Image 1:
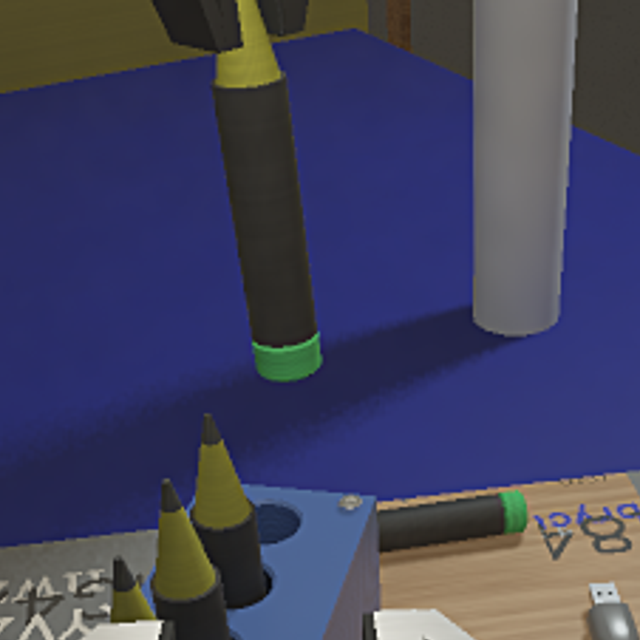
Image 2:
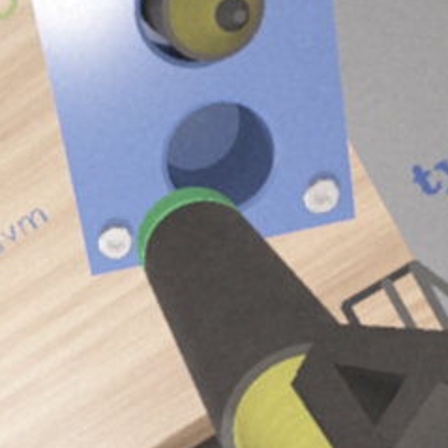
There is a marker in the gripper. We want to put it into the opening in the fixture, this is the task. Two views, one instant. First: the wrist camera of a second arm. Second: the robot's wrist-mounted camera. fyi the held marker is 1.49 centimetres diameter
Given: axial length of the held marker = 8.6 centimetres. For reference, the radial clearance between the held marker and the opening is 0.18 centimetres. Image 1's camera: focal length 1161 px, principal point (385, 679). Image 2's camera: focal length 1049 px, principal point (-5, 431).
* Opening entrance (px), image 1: (263, 521)
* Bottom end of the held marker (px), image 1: (289, 368)
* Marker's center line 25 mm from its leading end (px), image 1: (274, 260)
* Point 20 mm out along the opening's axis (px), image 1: (254, 453)
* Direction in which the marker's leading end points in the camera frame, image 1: [0.08, 0.76, 0.65]
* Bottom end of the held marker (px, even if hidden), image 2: (189, 239)
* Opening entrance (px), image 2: (220, 158)
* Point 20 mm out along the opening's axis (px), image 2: (238, 180)
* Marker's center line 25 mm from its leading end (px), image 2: (225, 295)
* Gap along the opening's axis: 42 mm
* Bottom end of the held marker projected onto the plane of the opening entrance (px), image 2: (162, 180)
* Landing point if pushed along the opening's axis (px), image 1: (304, 522)
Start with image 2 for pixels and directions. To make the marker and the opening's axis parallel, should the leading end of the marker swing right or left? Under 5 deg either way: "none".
none
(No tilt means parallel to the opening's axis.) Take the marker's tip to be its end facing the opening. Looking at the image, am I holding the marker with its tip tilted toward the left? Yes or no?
Yes
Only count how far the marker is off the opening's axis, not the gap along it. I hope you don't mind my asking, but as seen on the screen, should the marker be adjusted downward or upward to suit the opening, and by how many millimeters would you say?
Upward, 4 mm
